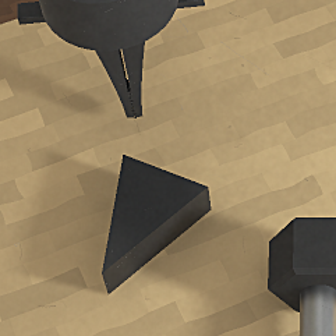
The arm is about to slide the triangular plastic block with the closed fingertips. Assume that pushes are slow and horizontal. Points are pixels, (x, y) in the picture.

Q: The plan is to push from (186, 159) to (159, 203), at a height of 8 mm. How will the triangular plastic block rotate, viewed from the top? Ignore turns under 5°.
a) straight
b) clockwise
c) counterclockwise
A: a
